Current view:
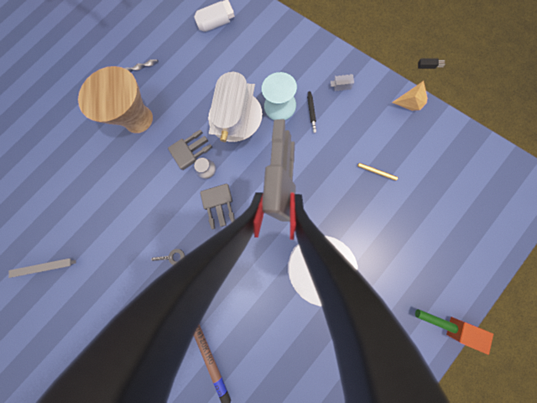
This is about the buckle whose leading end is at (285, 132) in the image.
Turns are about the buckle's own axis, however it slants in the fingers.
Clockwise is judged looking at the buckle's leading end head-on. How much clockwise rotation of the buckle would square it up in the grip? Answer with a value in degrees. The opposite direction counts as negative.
-14
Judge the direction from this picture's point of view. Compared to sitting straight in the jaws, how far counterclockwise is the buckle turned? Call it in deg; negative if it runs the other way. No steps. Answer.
14
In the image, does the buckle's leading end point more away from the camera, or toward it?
Away
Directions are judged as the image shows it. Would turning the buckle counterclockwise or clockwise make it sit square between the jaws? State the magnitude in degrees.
14° clockwise
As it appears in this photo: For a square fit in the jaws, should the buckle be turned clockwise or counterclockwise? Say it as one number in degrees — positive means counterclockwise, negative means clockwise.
-14
